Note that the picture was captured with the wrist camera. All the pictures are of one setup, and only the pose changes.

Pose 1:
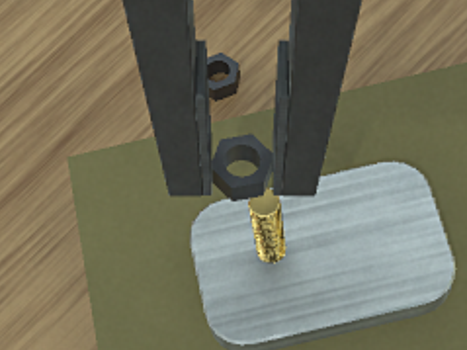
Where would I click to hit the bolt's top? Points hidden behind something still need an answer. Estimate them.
[264, 201]

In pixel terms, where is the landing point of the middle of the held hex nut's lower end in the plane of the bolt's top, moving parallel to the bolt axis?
[245, 195]

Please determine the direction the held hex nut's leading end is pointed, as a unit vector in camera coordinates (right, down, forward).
[0.00, 0.36, 0.93]

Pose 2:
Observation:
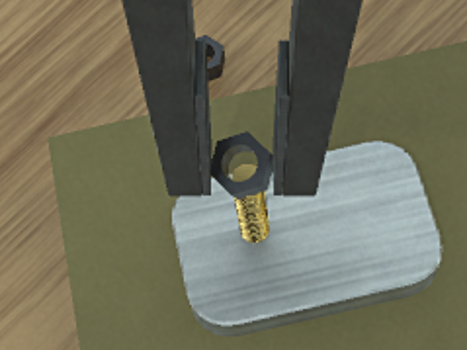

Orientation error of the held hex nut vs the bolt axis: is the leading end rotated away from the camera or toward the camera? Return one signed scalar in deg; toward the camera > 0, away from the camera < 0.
-19

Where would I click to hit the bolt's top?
[247, 177]

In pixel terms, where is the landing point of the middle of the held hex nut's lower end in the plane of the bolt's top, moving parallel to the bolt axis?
[247, 177]

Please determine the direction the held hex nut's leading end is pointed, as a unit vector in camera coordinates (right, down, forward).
[0.22, 0.02, 0.98]
